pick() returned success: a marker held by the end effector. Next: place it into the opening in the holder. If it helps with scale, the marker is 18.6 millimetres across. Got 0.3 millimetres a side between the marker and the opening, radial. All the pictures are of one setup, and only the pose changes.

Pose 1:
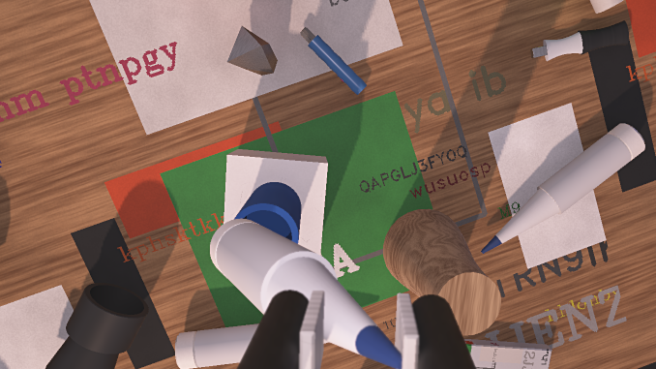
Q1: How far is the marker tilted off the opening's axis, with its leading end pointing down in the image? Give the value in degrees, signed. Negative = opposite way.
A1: 2
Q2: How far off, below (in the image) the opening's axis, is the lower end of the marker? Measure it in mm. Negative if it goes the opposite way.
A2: -0.5
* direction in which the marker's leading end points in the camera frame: [-0.46, -0.12, 0.88]

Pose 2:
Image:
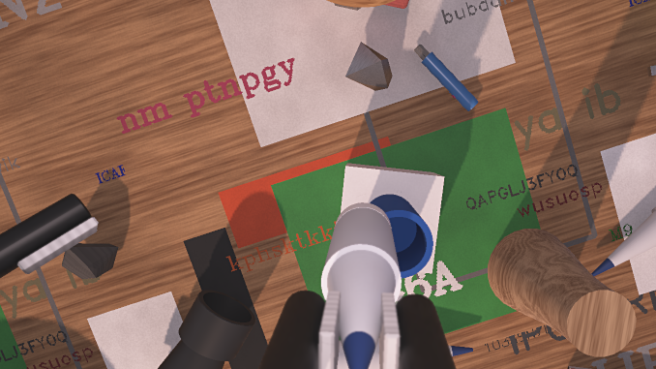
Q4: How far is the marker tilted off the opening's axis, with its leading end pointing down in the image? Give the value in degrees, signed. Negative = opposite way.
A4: -4
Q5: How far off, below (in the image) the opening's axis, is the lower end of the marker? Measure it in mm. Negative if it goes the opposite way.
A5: -6.0
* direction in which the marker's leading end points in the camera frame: [0.00, -0.19, 0.98]

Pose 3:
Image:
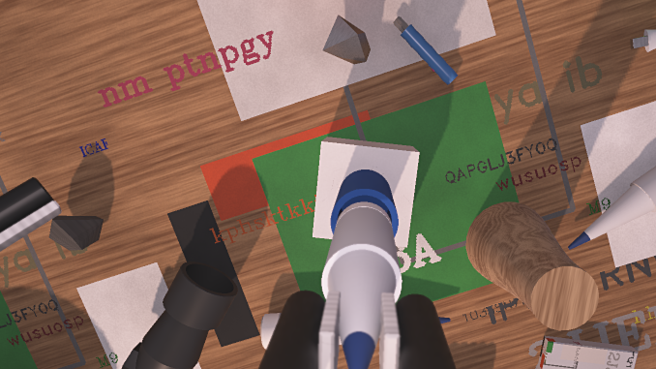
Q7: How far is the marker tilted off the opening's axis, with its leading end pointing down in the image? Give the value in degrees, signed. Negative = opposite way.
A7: 0
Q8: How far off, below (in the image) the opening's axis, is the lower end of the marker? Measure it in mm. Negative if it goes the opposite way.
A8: 0.0
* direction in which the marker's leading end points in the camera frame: [0.01, -0.19, 0.98]

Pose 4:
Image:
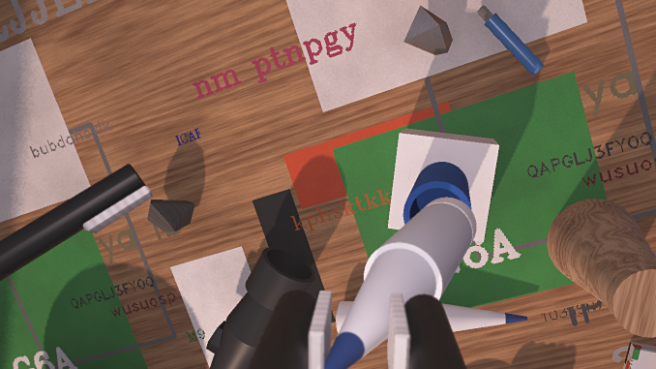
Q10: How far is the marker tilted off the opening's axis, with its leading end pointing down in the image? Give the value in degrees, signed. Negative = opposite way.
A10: -1
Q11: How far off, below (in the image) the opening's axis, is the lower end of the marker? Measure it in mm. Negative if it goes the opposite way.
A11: 0.1
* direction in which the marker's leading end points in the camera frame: [0.33, -0.21, 0.92]
